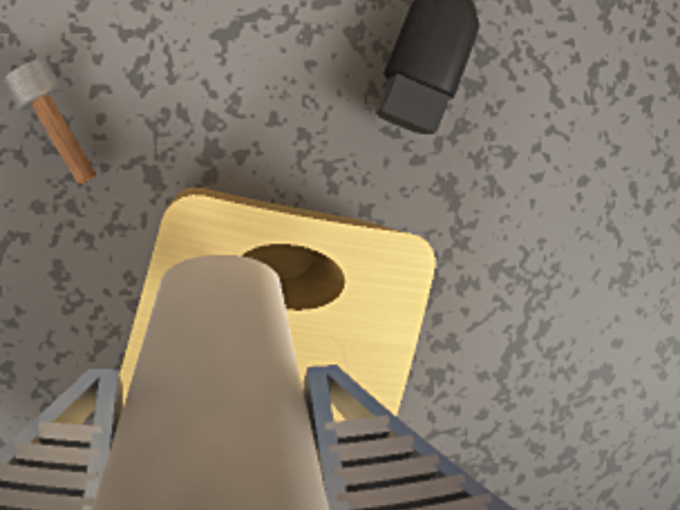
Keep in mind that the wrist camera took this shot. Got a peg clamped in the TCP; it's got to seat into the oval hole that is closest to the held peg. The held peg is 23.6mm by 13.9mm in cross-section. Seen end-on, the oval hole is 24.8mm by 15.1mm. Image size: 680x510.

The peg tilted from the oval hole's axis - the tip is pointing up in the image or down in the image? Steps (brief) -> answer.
Tip at (220, 284)
50 mm back along its center line: (215, 405)
If it were straight, that would be at (234, 346)
The difference has a component of 60.6 px down in the image
At about 6.66 px/mm, that's 60.6 / 6.66 = 9.1 mm
Its back end leans asin(9.1 / 50) = 10° that way, so its tip points up in the image
So: up
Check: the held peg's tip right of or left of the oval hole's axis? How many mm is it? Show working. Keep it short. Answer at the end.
Tip at (220, 284), oval hole at (290, 277)
Gap along the axis ≈ 12.2 mm
Pushed straight in, it lands at (217, 274)
Its miss has a component of 72.3 px left
Scale that way ≈ 4.65 px/mm
Offset = 72.3 / 4.65 = 15.5 mm
So: left, 15.5 mm
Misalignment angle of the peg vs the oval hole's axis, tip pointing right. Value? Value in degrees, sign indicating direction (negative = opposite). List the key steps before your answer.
Tip at (220, 284)
50 mm back along its center line: (215, 405)
If it were straight, that would be at (234, 346)
The difference has a component of 18.9 px left
At about 7.73 px/mm, that's 18.9 / 7.73 = 2.4 mm
Its back end leans asin(2.4 / 50) = 3° that way, so its tip points right
So: 3
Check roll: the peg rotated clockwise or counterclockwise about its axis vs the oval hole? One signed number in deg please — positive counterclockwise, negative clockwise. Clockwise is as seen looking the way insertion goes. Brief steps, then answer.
Across its tip, its midline runs from (167, 283) to (272, 282)
Matched to the oval hole, that would run from (168, 272) to (271, 294)
So it's rolled about 15° counterclockwise
So: 15
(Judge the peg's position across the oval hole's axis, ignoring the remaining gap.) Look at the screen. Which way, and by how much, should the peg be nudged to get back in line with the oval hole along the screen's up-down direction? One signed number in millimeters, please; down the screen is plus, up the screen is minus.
+1.1 mm
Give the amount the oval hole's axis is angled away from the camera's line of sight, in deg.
12°
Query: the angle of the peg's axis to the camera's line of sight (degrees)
21°
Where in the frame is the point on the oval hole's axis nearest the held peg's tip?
(298, 286)
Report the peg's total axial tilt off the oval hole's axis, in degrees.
11°
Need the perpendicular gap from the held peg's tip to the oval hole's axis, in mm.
15.6 mm
